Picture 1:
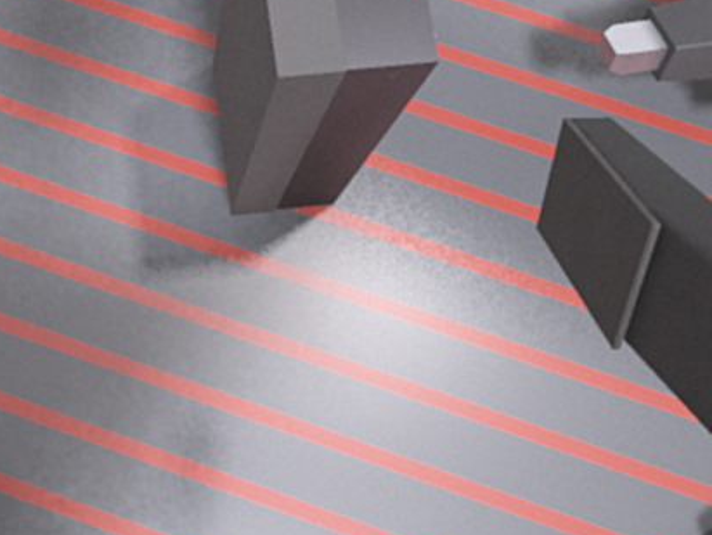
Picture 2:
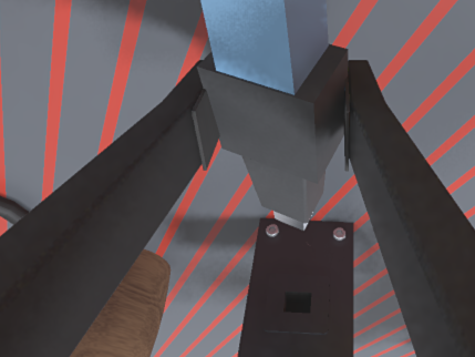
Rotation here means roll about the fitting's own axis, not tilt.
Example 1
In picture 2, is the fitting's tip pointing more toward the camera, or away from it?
away
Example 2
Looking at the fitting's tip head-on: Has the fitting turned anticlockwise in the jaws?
yes
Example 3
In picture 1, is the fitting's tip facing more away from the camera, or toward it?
toward
